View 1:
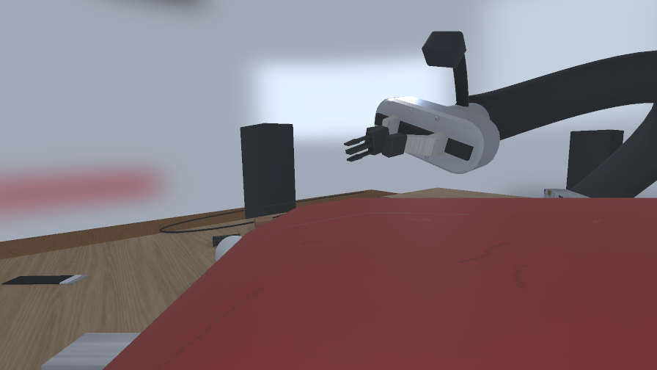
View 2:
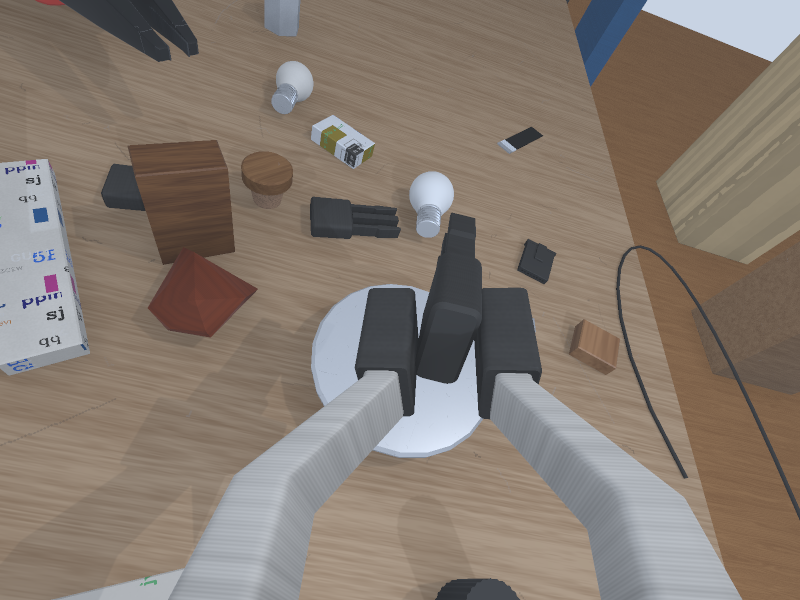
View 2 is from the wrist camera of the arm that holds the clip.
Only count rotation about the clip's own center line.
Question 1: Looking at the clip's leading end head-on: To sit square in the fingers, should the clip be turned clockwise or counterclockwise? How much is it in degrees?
Clockwise, 14.4°

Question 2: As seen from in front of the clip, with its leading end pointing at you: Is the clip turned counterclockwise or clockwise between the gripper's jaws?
Counterclockwise

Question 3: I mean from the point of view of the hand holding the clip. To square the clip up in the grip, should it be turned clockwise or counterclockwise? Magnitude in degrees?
Counterclockwise, 14.4°

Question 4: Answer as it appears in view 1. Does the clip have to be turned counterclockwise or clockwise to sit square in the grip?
Clockwise
